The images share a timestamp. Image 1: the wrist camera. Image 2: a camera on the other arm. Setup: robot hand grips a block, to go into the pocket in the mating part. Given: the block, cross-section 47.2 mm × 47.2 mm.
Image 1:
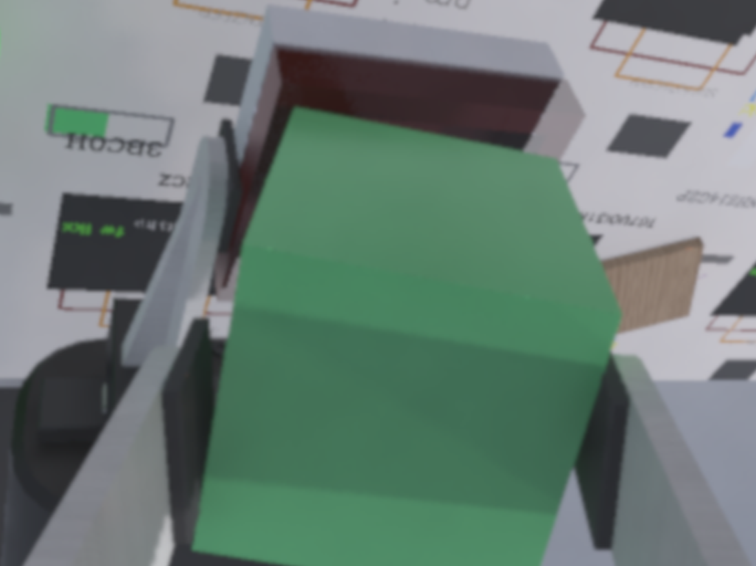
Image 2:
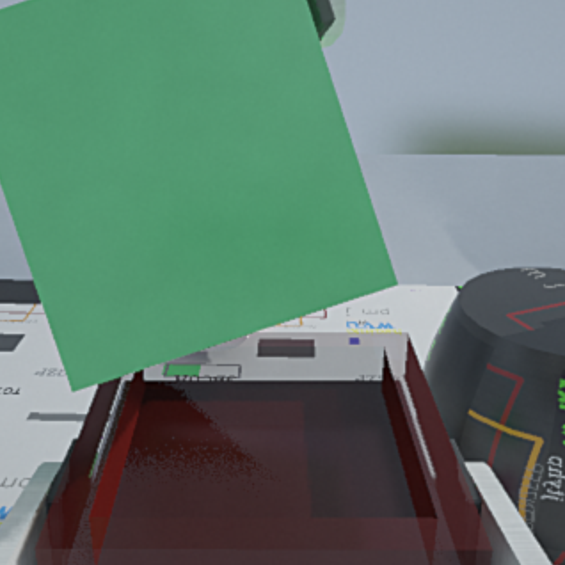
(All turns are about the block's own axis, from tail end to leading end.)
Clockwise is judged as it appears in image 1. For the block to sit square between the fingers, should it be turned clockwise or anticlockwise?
anticlockwise
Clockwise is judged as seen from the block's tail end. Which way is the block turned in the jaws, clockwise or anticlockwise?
clockwise
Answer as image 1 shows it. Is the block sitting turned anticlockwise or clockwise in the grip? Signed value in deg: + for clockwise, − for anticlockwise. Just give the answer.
10
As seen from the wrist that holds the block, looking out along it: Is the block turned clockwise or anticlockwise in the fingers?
clockwise
